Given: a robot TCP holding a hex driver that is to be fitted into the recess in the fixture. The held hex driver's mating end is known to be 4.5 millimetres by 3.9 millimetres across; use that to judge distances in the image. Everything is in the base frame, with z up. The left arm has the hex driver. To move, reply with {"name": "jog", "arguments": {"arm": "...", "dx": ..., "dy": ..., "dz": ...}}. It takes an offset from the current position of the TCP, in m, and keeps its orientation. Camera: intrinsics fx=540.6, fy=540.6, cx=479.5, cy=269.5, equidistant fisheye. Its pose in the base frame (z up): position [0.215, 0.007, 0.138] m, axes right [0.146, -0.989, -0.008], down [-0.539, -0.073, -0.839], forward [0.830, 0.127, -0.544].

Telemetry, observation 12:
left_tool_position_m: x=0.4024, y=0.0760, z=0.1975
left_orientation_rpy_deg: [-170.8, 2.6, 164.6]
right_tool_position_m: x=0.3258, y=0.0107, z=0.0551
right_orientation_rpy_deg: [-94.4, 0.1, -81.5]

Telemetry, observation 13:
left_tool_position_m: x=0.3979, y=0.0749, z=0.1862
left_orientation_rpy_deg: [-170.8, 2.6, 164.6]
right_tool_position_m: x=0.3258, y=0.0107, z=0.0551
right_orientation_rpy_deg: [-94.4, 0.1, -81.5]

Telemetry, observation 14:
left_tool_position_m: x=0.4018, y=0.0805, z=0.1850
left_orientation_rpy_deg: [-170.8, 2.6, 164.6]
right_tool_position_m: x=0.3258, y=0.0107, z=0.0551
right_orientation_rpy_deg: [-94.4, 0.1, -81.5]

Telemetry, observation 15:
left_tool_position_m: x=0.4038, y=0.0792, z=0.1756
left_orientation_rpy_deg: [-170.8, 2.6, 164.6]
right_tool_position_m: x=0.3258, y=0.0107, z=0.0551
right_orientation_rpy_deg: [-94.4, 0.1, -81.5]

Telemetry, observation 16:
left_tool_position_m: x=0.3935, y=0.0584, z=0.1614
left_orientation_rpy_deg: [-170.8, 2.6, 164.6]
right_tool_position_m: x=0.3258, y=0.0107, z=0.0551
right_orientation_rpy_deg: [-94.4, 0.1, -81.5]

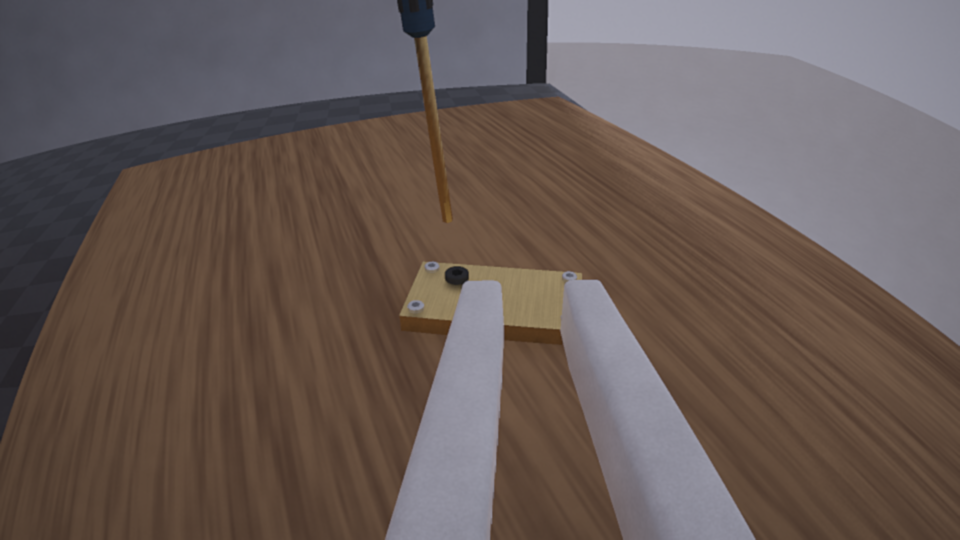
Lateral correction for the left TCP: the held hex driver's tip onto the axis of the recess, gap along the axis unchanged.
{"name": "jog", "arguments": {"arm": "left", "dx": -0.0023, "dy": -0.0034, "dz": 0.0000}}
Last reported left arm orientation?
[-170.8, 2.6, 164.6]
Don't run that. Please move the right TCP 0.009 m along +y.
{"name": "jog", "arguments": {"arm": "right", "dx": 0.0000, "dy": 0.0090, "dz": 0.0000}}
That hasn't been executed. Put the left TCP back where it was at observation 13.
{"name": "jog", "arguments": {"arm": "left", "dx": 0.0044, "dy": 0.0165, "dz": 0.0248}}
